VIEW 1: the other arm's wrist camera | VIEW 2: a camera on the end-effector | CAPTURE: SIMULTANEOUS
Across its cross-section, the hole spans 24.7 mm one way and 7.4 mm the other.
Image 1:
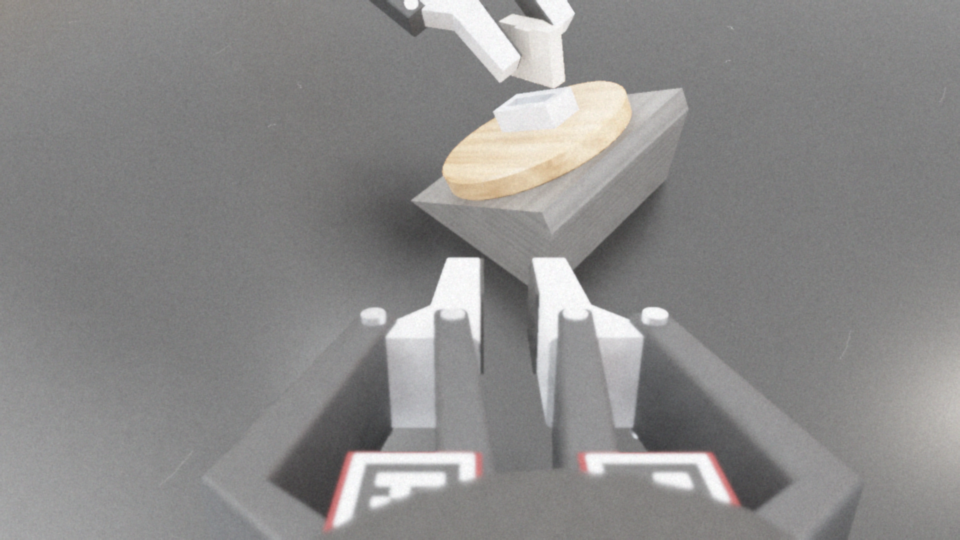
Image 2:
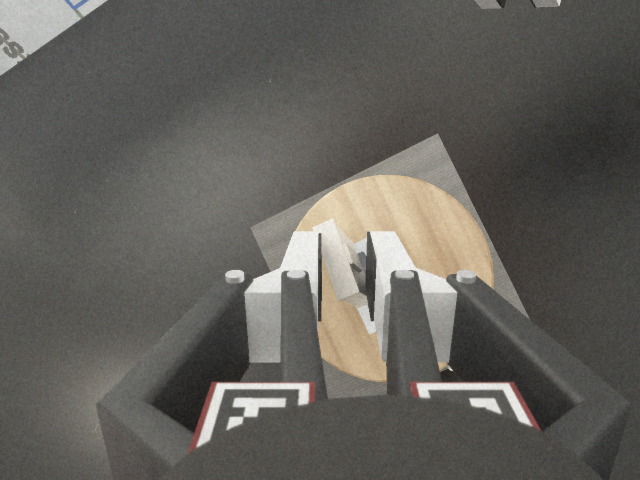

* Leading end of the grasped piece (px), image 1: (536, 78)
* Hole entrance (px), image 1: (530, 99)
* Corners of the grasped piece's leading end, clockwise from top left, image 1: (509, 75), (520, 68), (565, 81), (553, 88)
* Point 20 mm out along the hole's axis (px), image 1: (510, 53)
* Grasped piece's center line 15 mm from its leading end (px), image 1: (532, 40)
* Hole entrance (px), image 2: (368, 285)
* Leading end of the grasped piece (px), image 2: (354, 273)
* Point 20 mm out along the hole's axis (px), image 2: (364, 291)
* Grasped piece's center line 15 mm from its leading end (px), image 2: (341, 263)
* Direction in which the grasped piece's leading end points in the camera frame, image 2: [0.34, 0.28, 0.90]
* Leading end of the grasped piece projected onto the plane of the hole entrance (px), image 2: (356, 271)
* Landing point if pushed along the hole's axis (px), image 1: (543, 96)
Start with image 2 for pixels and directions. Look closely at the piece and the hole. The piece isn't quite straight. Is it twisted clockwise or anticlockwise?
clockwise
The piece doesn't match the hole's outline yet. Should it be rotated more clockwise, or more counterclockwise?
It should be rotated more counterclockwise.
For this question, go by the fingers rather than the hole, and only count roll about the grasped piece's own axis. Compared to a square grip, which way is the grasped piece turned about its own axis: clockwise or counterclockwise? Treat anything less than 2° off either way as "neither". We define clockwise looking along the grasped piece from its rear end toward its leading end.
Counterclockwise
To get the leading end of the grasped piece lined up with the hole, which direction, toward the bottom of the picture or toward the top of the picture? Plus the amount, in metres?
0.0049 m down
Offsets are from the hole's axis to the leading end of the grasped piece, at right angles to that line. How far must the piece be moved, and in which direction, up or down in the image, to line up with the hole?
4.9 mm down
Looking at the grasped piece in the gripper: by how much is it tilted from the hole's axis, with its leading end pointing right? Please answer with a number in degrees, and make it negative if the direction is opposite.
10.2
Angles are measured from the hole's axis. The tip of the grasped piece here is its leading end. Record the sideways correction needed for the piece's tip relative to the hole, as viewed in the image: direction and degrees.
Left, 10.2°
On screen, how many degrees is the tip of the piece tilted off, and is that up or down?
16.3°, down
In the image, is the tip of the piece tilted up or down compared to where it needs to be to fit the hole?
down
